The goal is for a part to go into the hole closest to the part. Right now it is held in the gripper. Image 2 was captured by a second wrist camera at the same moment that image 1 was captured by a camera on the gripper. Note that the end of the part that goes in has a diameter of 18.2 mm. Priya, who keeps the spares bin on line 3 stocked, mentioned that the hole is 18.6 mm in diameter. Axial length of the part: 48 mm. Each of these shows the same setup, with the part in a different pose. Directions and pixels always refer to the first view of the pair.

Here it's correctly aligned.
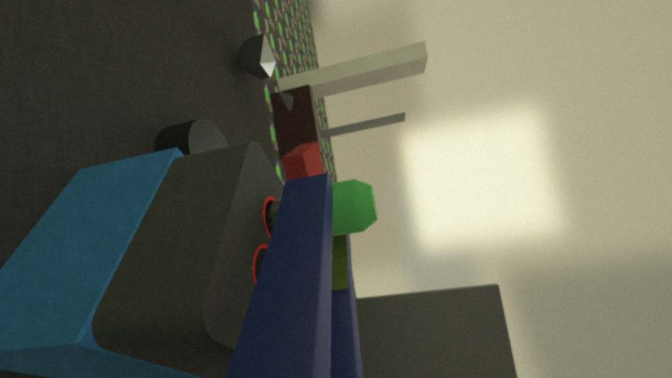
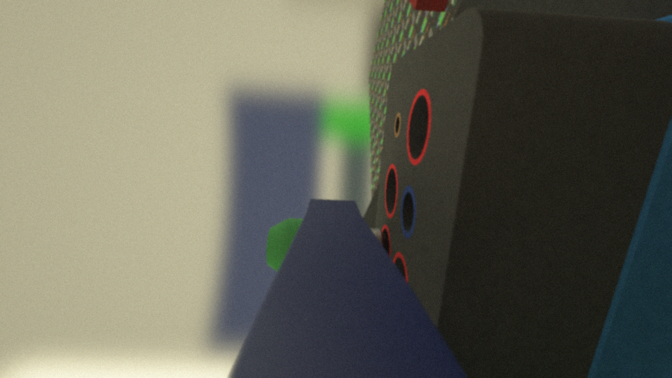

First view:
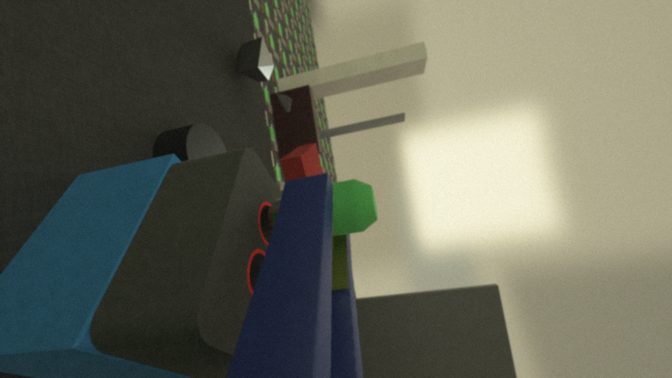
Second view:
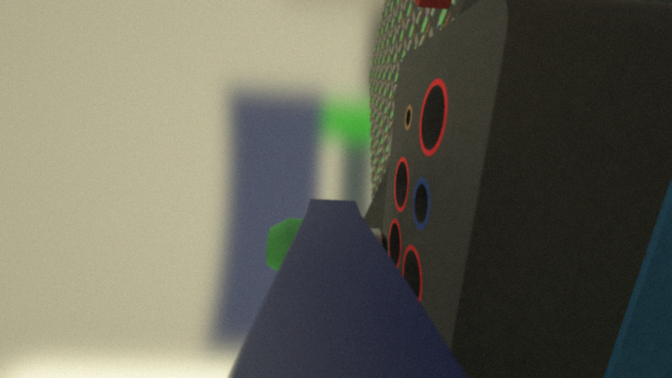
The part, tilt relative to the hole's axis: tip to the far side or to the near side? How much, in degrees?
0 deg
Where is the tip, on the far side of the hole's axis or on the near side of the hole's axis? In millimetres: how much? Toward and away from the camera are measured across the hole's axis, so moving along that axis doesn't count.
near side, 2 mm
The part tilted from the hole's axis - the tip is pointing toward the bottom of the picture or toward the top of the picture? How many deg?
0 deg
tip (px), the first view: (274, 219)

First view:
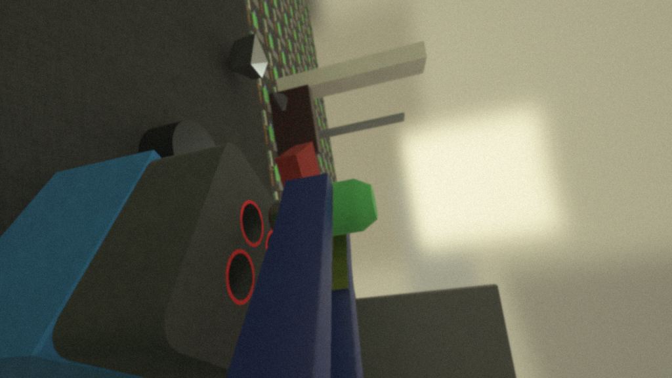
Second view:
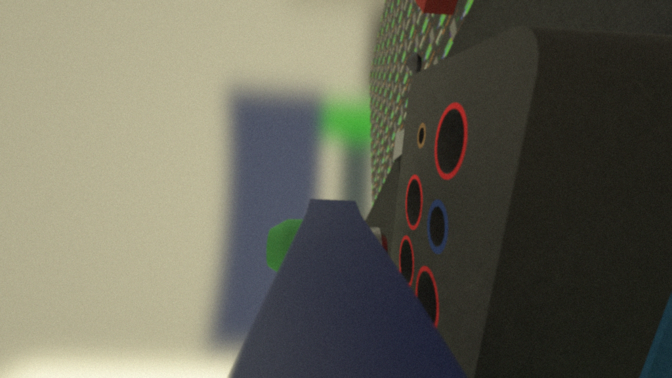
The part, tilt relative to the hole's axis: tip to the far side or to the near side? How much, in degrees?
far side, 1 deg
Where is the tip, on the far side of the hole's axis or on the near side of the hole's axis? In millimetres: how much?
far side, 5 mm
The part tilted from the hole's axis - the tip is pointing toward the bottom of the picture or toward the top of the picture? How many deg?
down, 1 deg
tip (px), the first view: (274, 219)

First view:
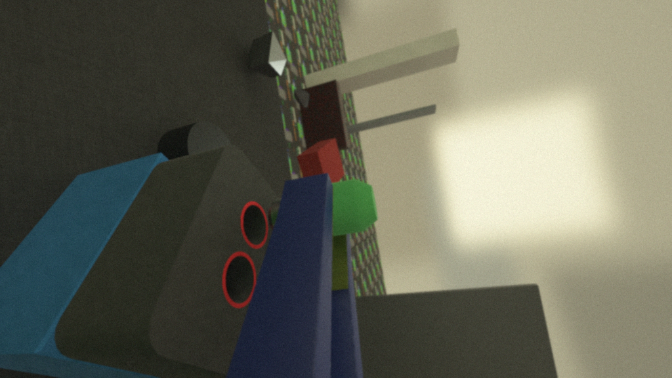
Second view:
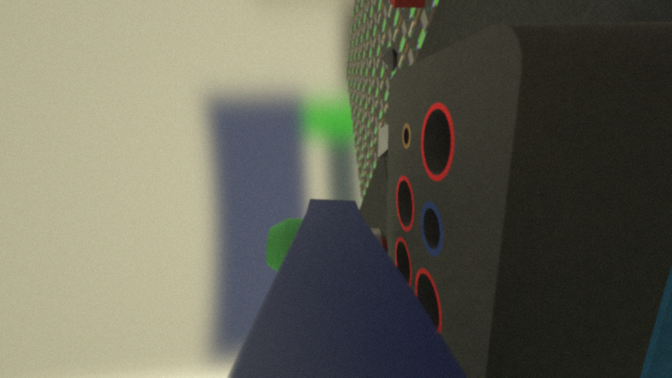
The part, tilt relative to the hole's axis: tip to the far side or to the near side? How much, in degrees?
near side, 6 deg
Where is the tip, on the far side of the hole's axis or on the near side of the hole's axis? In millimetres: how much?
far side, 6 mm
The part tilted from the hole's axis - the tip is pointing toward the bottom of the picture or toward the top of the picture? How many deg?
0 deg
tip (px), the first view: (274, 219)
